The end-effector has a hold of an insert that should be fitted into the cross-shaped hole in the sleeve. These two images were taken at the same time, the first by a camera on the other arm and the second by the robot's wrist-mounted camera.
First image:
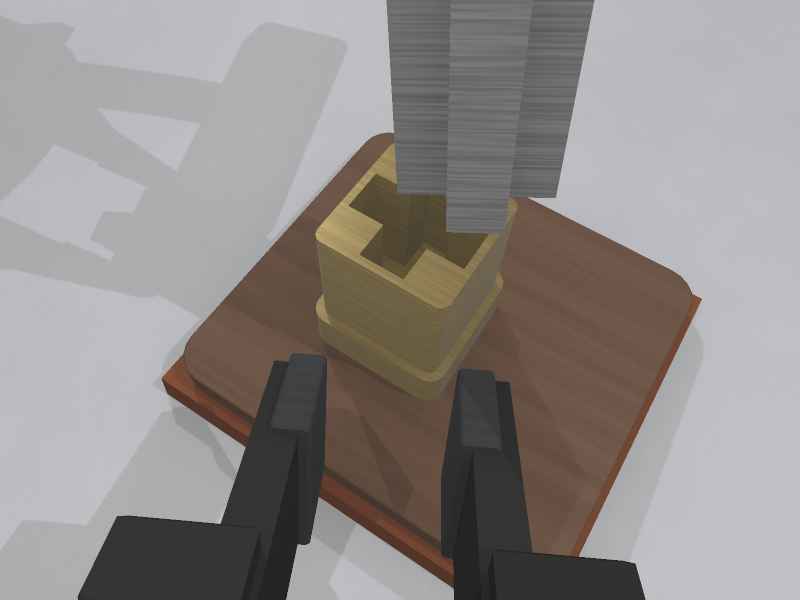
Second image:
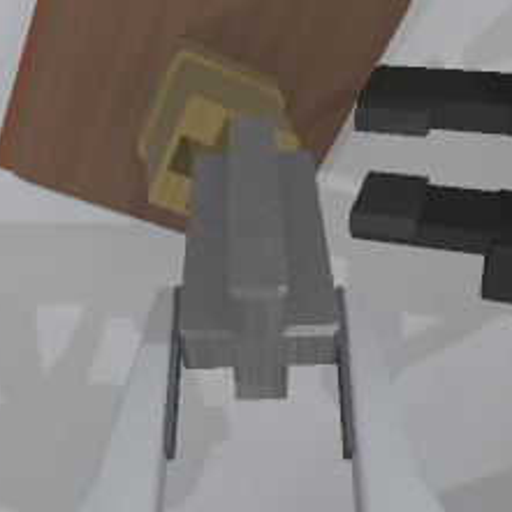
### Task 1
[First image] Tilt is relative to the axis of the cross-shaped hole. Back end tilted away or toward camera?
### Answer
away
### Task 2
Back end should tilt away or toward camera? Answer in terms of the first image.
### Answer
toward
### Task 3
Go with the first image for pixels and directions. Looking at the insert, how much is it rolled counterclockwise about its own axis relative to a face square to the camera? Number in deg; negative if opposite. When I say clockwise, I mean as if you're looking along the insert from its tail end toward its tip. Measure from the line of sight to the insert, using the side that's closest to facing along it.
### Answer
2
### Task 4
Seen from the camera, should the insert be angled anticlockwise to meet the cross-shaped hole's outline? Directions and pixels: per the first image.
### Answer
No
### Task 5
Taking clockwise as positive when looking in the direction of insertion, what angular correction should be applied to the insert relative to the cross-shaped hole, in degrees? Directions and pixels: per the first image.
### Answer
28°
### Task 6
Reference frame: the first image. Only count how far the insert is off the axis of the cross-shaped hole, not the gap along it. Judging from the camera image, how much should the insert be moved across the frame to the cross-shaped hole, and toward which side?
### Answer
9.2 mm toward the left
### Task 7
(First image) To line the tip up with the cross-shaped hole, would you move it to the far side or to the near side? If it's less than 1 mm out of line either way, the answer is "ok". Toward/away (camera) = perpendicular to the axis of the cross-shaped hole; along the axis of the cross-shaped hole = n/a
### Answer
far side
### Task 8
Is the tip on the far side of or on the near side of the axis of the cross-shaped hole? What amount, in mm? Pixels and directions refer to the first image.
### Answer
4.3 mm to the near side
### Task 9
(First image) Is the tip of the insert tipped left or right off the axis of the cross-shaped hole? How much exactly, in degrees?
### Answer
5° right
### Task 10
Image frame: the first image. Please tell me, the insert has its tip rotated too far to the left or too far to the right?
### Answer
Too far to the right.
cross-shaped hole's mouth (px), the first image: (418, 219)
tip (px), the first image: (475, 182)
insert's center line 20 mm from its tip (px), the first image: (482, 77)
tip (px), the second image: (252, 167)
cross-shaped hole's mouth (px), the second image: (223, 171)
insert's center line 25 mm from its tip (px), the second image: (255, 233)
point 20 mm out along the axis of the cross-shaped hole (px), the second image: (233, 209)
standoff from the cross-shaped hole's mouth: 18.2 mm
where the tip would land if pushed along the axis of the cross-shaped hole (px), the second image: (241, 135)
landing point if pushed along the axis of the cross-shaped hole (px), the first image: (463, 244)
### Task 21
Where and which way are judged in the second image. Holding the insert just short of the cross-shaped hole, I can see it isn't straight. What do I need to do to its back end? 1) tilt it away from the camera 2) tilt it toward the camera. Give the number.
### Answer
2
